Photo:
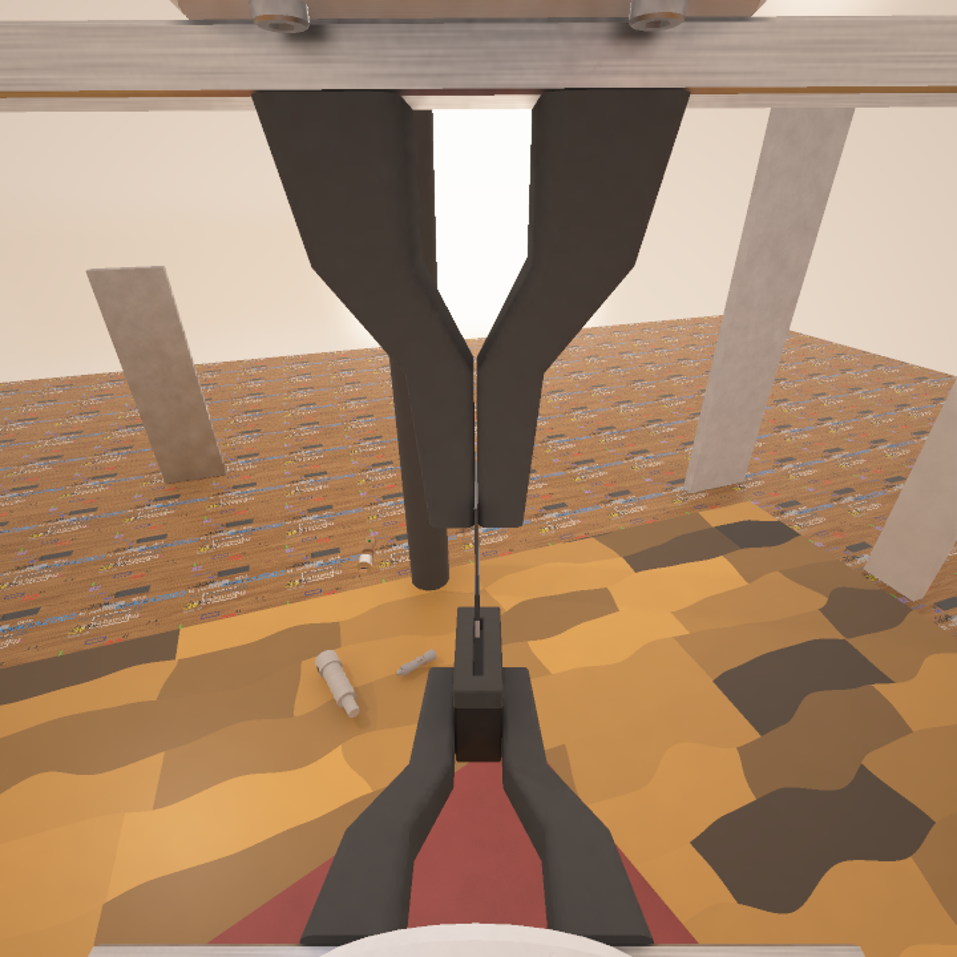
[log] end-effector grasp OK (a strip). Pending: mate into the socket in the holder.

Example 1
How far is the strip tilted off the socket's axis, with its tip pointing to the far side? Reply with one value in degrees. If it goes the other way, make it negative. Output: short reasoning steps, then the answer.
If it were straight, the strip would be seen about 46° from end-on
It's seen about 46° from end-on
Its rear end leans 46 - 46 = 0°
Answer: 0
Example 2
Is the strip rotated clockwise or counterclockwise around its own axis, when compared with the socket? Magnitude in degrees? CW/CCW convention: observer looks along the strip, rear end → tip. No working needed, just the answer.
0 degrees
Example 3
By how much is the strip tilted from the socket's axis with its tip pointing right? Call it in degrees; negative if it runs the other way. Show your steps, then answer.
Tip at (477, 606)
20 mm back along its center line: (476, 519)
If it were straight, that would be at (477, 519)
The difference has a component of 0.5 px left
At about 5.9 px/mm, that's 0.5 / 5.9 = 0.1 mm
Its rear end leans asin(0.1 / 20) = 0° that way
Answer: 0
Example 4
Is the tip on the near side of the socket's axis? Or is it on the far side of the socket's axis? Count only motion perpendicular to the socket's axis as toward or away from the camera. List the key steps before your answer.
Tip at (477, 606), socket at (478, 644)
Gap along the axis ≈ 21.4 mm
Pushed straight in, it lands at (478, 680)
Its miss has a component of 36.3 px to the near side
Scale that way ≈ 3.7 px/mm
Offset = 36.3 / 3.7 = 9.8 mm
Answer: near side
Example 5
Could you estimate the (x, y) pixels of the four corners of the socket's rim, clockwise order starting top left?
(474, 618), (483, 618), (483, 674), (473, 674)
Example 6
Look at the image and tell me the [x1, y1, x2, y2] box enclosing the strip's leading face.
[475, 579, 480, 637]
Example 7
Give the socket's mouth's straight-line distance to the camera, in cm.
12.0 cm
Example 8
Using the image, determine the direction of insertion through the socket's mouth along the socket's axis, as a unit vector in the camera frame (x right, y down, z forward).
[0.00, 0.86, 0.51]
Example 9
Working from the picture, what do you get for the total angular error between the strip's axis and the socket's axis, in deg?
0
